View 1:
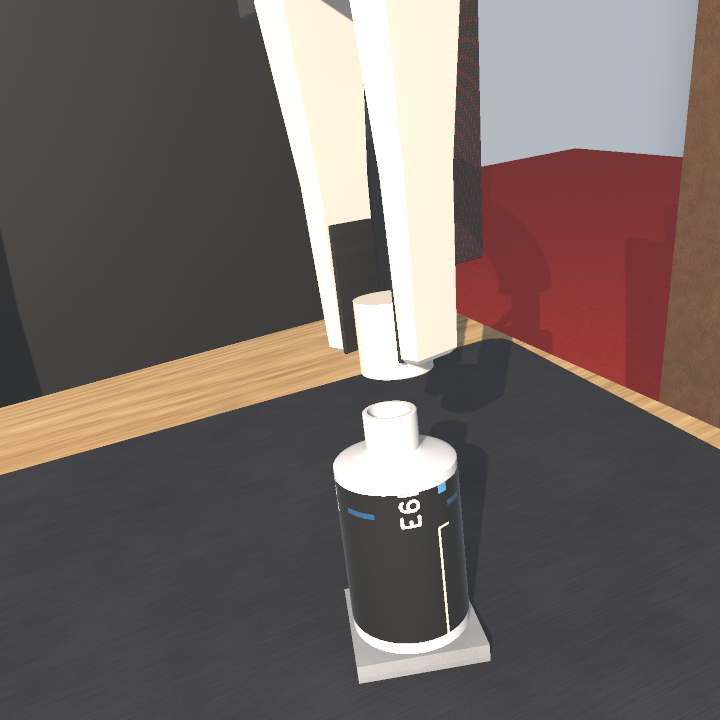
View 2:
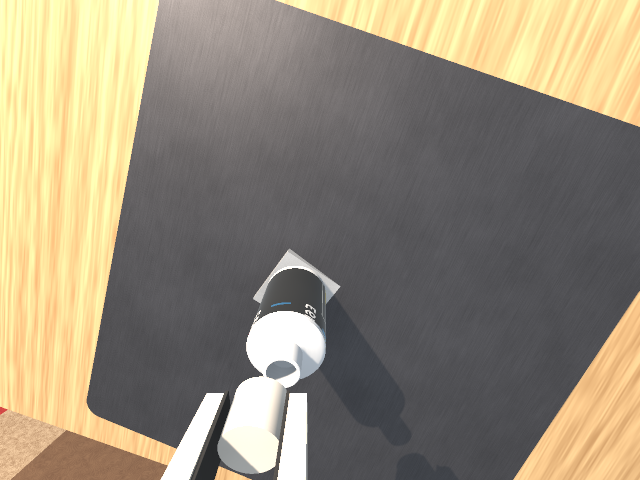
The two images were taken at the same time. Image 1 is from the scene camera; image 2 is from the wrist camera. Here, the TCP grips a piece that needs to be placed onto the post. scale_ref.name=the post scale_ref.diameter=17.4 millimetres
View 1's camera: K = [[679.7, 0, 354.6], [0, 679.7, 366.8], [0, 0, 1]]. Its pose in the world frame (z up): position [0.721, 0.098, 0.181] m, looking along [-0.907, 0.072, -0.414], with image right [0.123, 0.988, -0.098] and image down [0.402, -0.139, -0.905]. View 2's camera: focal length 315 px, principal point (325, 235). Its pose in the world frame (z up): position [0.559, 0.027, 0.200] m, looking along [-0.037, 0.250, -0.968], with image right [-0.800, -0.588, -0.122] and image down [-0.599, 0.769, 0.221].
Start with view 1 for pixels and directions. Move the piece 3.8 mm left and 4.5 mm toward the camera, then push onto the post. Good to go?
Not yet. That move goes the wrong way. Move the piece 3.8 mm left and 4.5 mm away from the camera. Then guide it straight on.
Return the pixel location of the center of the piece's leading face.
(397, 369)
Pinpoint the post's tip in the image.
(389, 409)
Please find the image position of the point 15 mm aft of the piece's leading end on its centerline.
(392, 321)
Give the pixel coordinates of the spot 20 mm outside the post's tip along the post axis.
(382, 348)
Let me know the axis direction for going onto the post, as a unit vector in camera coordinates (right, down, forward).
[0.11, 0.96, 0.27]
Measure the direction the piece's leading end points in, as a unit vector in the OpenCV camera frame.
[0.11, 0.96, 0.27]
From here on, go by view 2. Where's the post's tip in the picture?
(281, 373)
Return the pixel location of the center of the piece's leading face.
(262, 398)
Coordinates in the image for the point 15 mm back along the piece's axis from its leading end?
(254, 431)
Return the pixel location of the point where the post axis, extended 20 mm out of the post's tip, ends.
(274, 410)
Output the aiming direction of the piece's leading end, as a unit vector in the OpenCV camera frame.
[0.00, -0.31, 0.95]
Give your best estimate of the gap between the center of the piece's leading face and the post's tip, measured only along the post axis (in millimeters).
14.3 mm
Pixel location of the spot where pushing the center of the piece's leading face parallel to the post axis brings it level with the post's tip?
(268, 372)
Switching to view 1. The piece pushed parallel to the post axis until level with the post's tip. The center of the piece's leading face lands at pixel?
(401, 413)
